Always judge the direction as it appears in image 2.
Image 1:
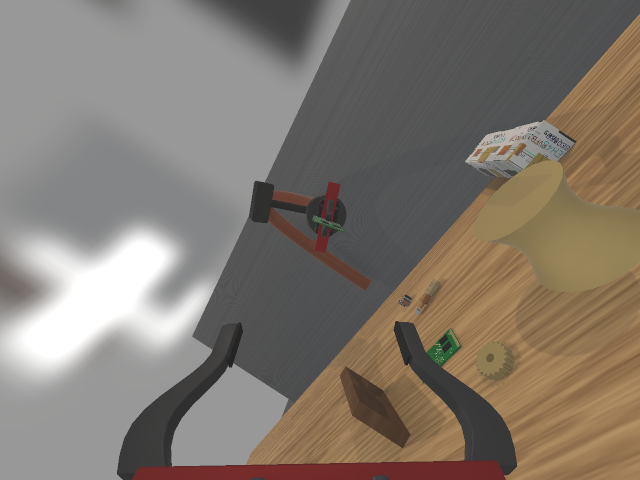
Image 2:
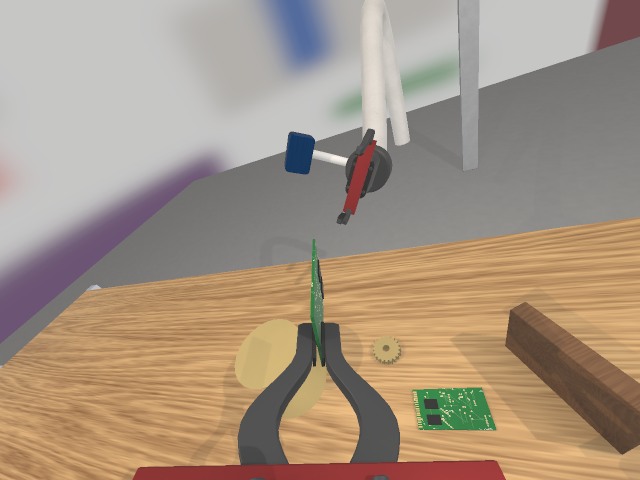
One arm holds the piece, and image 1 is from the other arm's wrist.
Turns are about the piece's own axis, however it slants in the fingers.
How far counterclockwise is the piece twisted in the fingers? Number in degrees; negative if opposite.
8.1
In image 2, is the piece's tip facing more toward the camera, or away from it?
Away
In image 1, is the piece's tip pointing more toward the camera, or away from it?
Toward
